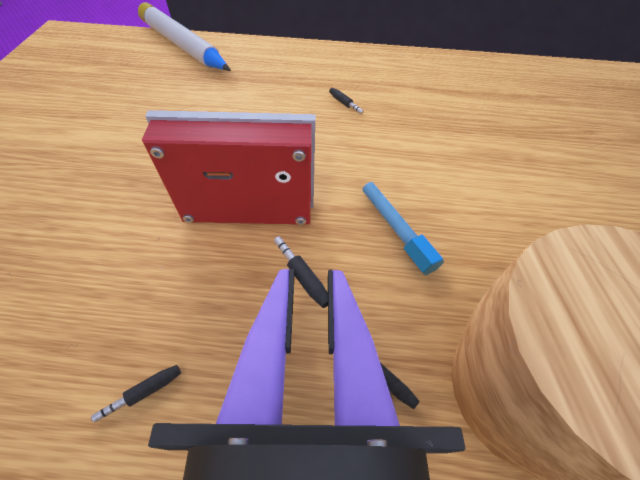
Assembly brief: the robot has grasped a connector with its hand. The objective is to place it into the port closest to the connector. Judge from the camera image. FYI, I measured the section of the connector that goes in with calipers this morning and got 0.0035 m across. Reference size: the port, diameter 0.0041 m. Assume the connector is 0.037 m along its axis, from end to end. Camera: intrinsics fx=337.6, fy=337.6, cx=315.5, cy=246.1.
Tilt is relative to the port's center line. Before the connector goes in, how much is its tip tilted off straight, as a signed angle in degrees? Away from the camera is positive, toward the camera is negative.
+8°
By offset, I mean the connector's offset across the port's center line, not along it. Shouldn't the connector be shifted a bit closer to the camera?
No
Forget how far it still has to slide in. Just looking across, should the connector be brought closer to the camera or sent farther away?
farther away
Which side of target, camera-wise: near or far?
Near.
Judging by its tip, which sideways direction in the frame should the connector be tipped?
Right
